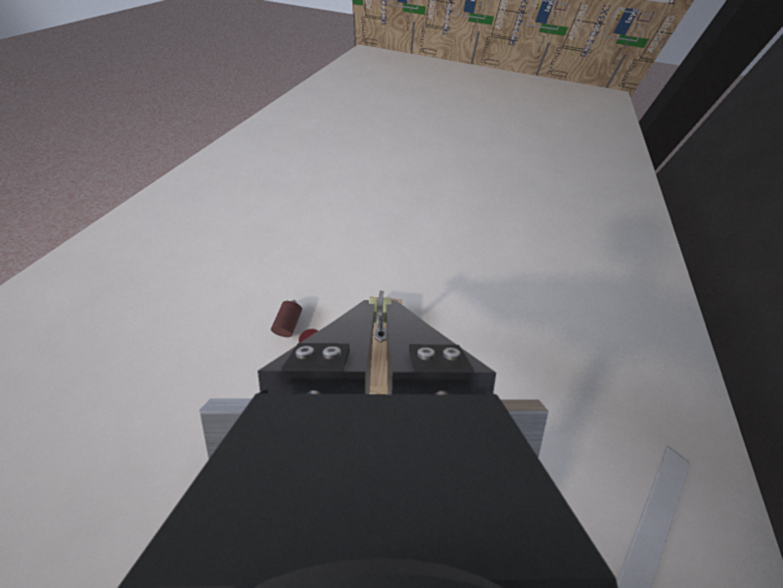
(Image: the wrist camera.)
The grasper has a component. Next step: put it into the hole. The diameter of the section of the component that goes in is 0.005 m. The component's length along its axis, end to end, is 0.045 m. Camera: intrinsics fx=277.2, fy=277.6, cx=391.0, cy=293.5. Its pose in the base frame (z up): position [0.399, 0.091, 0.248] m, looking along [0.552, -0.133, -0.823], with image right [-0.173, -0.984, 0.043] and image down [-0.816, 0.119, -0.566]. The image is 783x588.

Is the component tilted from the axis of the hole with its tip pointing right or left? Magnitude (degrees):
0 deg
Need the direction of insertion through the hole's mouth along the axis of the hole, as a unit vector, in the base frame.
[0.00, 0.00, -1.00]
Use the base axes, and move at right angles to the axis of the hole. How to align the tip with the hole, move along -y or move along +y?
-y
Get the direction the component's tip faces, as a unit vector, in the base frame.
[0.00, 0.00, -1.00]
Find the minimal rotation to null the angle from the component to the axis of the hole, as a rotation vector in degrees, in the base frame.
[0, 0, 0]
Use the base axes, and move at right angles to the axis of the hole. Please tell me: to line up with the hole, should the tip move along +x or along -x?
+x
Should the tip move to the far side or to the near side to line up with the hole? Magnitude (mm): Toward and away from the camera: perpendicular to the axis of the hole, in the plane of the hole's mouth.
Far side, 4 mm
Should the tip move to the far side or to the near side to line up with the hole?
Far side
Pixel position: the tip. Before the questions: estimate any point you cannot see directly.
(380,328)
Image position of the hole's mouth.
(381,333)
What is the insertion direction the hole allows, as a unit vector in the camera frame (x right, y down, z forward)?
[-0.04, 0.57, 0.82]
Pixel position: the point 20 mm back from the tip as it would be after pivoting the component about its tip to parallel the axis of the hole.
(380,316)
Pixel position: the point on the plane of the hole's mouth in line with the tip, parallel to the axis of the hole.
(379,337)
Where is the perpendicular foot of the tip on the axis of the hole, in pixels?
(381,324)
